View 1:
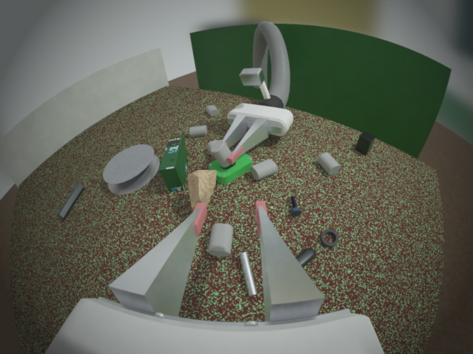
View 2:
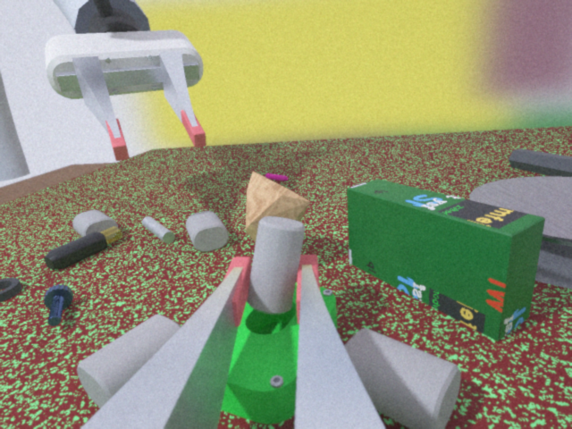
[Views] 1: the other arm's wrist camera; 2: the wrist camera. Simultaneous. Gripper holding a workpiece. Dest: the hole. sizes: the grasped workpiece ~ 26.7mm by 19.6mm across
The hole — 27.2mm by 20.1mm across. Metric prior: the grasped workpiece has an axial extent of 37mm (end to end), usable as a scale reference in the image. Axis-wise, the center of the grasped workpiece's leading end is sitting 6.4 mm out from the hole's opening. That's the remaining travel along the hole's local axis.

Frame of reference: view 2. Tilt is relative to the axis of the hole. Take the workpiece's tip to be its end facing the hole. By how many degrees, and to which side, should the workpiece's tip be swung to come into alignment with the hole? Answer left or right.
16 degrees, right
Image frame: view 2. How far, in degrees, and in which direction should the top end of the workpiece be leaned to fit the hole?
16° to the left
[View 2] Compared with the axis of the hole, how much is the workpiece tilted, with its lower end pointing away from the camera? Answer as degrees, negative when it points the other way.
-12
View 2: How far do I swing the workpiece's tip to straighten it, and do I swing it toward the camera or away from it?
12°, away from the camera
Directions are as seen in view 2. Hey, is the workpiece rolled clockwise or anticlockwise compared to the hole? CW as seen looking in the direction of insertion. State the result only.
Anticlockwise
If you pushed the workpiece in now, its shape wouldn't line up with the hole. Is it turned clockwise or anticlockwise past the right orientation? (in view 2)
It's turned anticlockwise past it.
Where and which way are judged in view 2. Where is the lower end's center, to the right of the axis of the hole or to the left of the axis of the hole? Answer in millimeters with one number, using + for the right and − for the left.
-0.2
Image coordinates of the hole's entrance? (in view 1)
x=227, y=164
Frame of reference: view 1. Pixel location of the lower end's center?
x=227, y=161
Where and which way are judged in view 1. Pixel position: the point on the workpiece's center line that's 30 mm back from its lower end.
x=219, y=148
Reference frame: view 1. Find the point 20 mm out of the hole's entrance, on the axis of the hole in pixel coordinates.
x=226, y=154
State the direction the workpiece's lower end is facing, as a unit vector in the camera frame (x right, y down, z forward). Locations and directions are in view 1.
[0.40, 0.58, 0.71]
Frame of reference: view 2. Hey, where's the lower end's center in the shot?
x=269, y=302
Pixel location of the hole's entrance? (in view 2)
x=271, y=314
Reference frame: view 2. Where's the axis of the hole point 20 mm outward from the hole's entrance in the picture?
x=266, y=275
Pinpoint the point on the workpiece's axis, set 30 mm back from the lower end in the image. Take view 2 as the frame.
x=280, y=237
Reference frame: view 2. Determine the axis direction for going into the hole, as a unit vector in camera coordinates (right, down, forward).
[0.09, 0.93, 0.35]
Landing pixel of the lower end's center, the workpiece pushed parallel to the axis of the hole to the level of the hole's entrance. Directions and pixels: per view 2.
x=270, y=314
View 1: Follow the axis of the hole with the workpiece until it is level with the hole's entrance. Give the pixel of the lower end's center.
x=228, y=164
